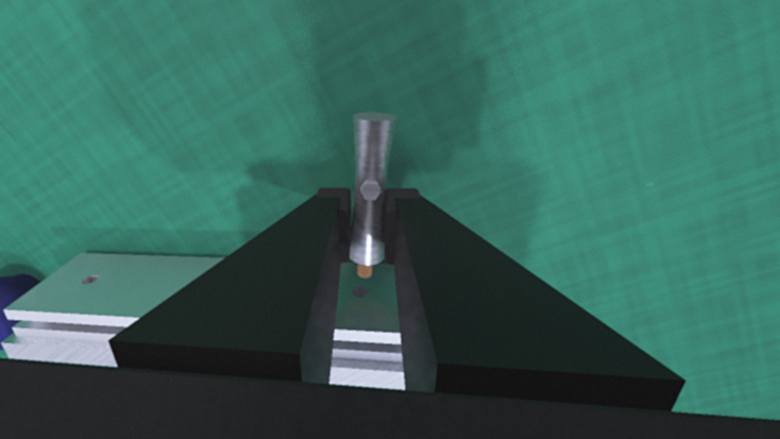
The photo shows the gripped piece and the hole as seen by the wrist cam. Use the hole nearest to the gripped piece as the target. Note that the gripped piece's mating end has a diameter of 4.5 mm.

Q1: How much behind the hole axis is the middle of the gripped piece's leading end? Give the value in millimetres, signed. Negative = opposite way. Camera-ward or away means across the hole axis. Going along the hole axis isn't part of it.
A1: 0.5
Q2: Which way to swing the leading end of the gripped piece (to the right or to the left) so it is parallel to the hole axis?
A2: right
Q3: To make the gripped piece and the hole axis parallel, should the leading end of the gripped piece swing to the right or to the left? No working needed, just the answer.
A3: right
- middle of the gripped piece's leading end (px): (364, 273)
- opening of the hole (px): (359, 291)
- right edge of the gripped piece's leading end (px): (371, 274)
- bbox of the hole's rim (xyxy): [352, 286, 367, 297]
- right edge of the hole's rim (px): (367, 292)
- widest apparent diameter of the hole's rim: 16 px
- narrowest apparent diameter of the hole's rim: 11 px
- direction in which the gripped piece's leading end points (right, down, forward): [-0.01, 0.93, 0.37]
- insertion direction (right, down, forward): [0.04, 0.93, 0.36]
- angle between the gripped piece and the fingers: 90°
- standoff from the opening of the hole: 6.8 mm
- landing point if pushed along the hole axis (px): (364, 290)
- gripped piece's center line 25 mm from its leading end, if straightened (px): (364, 203)
